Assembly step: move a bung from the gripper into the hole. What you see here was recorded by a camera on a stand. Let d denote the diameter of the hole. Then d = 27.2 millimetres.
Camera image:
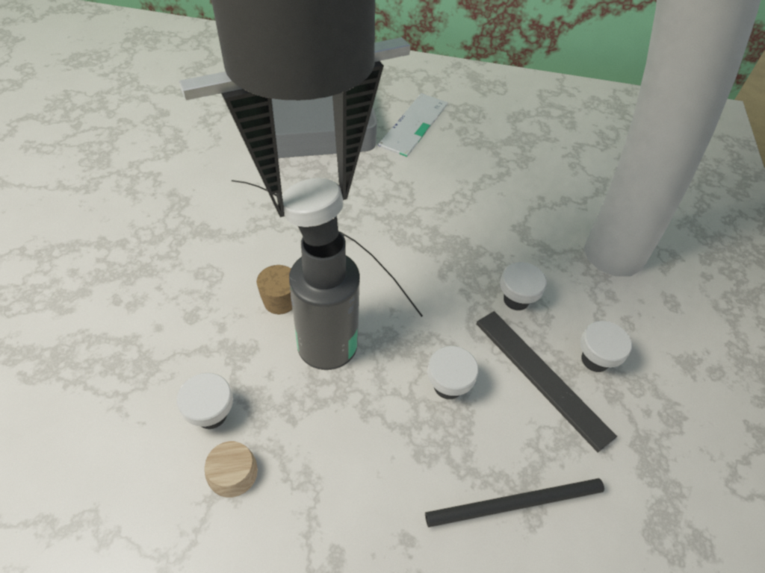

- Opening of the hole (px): (323,242)
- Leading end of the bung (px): (321,234)
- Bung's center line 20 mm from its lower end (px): (314,209)
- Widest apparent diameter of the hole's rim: 41 px
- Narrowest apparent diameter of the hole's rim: 30 px
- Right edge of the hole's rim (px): (343,241)
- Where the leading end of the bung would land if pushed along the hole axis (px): (321,242)
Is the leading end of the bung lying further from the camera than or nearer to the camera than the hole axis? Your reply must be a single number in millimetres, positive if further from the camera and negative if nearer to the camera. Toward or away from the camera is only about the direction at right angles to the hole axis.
-0.3
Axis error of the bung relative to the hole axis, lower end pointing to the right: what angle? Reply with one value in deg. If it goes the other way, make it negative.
11
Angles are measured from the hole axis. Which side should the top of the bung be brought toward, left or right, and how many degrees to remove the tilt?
Right, 11°
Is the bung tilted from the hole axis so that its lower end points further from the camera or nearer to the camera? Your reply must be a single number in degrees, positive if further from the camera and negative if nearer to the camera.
-11
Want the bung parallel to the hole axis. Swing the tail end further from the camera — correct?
No
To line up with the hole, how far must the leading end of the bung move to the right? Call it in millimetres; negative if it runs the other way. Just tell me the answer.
1.2
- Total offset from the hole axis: 1.2 mm
